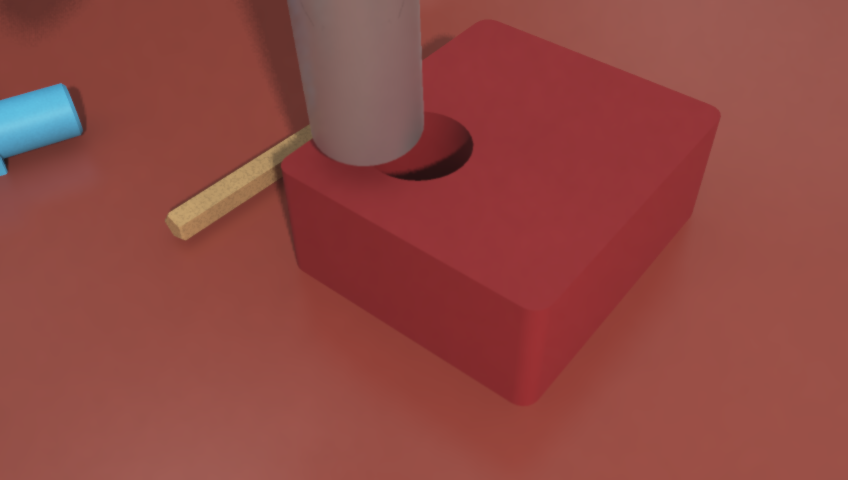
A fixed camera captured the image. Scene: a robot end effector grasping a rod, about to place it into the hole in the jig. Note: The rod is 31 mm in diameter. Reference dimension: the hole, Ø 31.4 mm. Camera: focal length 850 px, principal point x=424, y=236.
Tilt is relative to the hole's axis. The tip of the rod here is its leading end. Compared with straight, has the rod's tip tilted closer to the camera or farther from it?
Farther from the camera.

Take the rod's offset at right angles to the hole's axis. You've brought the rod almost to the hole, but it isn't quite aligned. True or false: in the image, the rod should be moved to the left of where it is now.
False

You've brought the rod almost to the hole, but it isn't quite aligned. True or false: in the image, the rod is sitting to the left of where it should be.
True

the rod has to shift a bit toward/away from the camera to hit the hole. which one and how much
away, 1.8 mm

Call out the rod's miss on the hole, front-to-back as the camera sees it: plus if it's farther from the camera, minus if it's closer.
-1.8 mm

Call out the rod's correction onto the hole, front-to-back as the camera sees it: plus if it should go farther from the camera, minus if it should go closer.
+1.8 mm
